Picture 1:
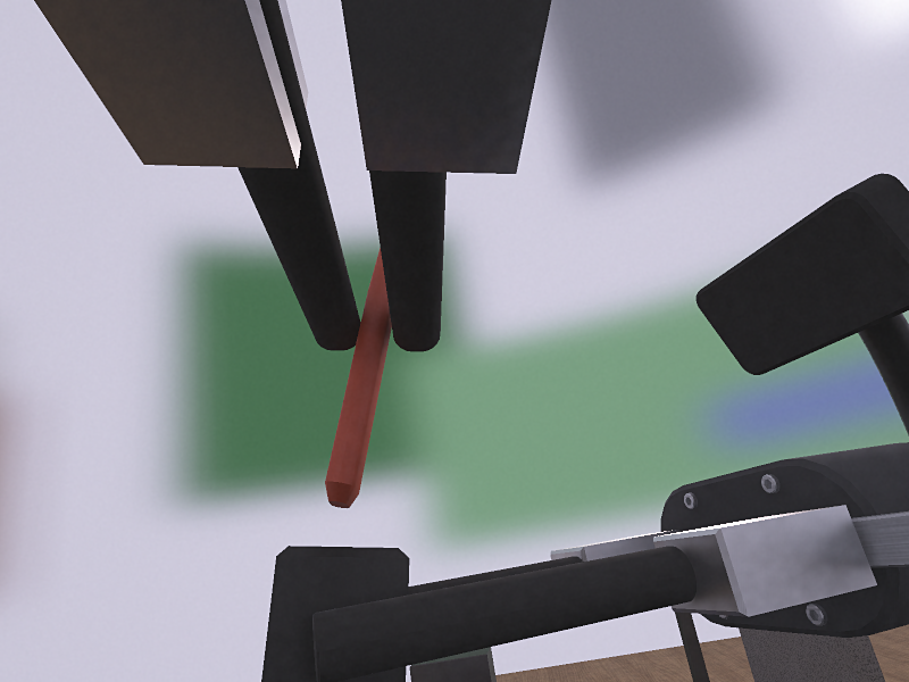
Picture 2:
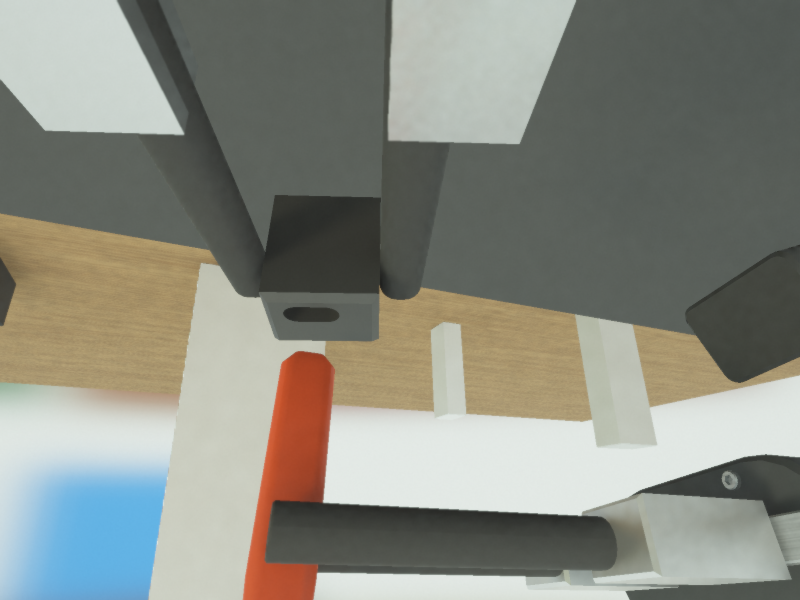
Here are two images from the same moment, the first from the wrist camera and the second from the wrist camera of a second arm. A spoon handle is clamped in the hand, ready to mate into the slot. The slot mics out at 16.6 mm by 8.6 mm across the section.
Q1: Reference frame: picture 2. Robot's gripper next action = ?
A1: Tilt the spoon handle's rear end 7° away from the camera, pivoting on its leading end. Twist it 13° counterclockwise, as seen from its rear end. Shift the spoon handle 0.07 cm left and 0.56 cm toward the camera. Then guide it straight in.

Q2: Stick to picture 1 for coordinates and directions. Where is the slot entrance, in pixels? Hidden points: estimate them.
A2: (359, 551)

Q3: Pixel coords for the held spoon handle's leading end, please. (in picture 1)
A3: (339, 504)

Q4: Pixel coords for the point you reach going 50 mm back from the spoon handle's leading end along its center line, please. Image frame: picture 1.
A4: (376, 326)

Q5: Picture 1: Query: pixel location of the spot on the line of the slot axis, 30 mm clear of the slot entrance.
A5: (366, 430)

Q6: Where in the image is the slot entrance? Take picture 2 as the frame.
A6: (311, 314)

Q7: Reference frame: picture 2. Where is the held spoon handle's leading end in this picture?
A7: (309, 356)

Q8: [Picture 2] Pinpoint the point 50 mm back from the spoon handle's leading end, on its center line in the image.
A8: (286, 538)

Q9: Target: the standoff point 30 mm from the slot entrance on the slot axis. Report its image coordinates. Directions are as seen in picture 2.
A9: (301, 412)

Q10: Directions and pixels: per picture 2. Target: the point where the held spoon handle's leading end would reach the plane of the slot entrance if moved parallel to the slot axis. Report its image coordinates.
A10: (312, 324)

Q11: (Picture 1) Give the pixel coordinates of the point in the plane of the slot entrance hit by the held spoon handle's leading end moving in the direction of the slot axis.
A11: (335, 551)
